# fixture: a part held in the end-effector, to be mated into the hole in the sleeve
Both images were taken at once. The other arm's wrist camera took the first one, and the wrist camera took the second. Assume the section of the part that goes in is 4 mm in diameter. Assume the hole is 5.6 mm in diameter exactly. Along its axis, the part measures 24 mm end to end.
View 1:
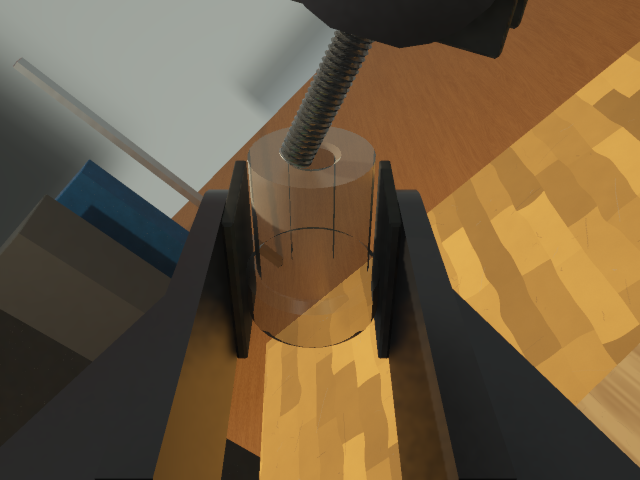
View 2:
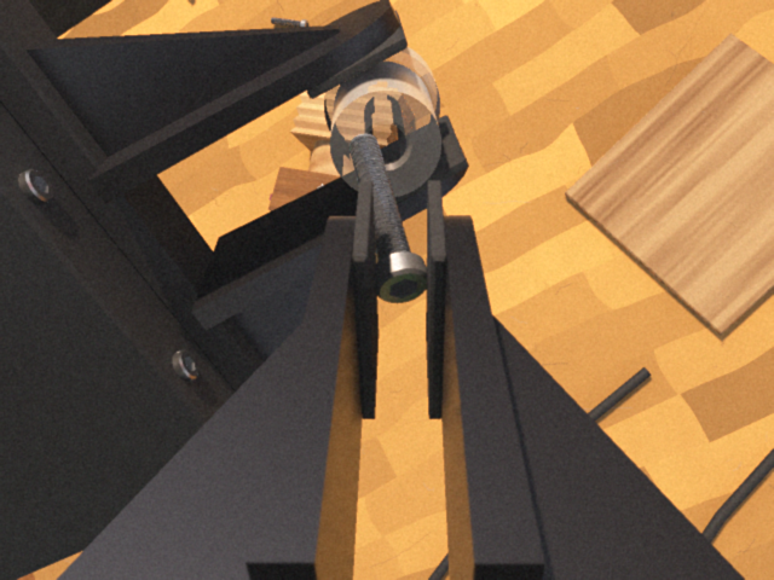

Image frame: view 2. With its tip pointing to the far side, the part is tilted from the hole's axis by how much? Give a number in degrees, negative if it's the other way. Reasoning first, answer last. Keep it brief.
If it were straight, the part would be seen about 19° from end-on
It's seen about 43° from end-on
Its back end leans 43 - 19 = 24° to the far side, so its tip points to the near side
Answer: -24
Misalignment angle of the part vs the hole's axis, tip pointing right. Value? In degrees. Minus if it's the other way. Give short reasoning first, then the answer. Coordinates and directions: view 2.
Tip at [363, 144]
20 mm back along its center line: [395, 260]
If it were straight, that would be at [363, 207]
The difference has a component of 29.1 px right
At about 9.04 px/mm, that's 29.1 / 9.04 = 3.2 mm
Its back end leans asin(3.2 / 20) = 9° that way, so its tip points left
Answer: -9
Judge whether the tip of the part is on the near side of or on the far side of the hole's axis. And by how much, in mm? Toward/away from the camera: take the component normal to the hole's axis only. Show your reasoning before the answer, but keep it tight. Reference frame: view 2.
View 2: tip at [363, 144], hole at [385, 146]
View 1: tip at [294, 157], hole at [311, 154]
Let g be the gap along the axis, d the offset away from view 2's camera, and s the offset to the right in view 2
s ≈ -2.9 mm
In view 2 it looks -0.5 mm out along the axis: 0.33 g + 0.94 d + 0.04 s = -0.5
In view 1 it looks -0.4 mm out along the axis: 0.87 g - 0.21 d + 0.44 s = -0.4
Solving: g = 0.8 mm, d = -0.7 mm
Answer: 0.7 mm to the near side
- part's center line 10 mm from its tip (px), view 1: [332, 80]
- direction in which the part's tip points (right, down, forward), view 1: [-0.41, 0.71, 0.56]
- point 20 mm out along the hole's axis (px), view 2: [391, 208]
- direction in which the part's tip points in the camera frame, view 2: [-0.20, -0.78, 0.59]
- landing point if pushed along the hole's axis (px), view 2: [363, 142]
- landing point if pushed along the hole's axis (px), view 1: [294, 164]
